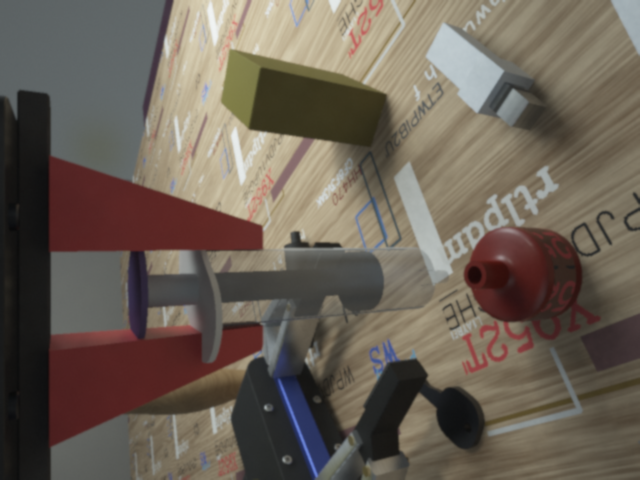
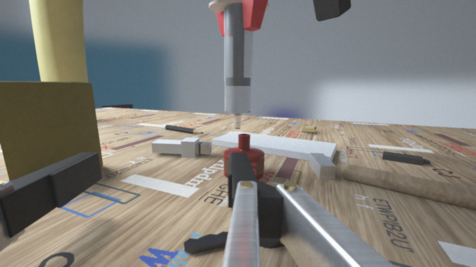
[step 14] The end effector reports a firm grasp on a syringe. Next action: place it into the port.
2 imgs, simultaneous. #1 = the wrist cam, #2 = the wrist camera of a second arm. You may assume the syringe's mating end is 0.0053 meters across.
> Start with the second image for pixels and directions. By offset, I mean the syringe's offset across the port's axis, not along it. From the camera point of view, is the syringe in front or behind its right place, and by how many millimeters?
In front, 5.6 mm
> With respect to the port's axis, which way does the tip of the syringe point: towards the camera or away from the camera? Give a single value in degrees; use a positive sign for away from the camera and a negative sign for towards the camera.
1
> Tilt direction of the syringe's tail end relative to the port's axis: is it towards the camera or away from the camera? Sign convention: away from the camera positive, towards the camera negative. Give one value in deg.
-1
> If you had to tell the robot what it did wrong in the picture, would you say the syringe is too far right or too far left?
I'd say it's too far left.
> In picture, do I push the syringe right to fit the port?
Yes
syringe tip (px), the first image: [444, 276]
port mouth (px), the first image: [474, 275]
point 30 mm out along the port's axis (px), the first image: [406, 276]
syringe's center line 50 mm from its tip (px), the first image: [320, 282]
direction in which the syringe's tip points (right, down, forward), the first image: [0.88, 0.00, 0.48]
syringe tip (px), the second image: [237, 128]
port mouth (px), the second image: [244, 134]
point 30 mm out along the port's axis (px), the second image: [244, 98]
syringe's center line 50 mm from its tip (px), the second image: [238, 62]
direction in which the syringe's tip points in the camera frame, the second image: [-0.01, 0.97, 0.24]
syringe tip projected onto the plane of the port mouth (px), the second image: [237, 136]
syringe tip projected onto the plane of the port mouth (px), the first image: [457, 276]
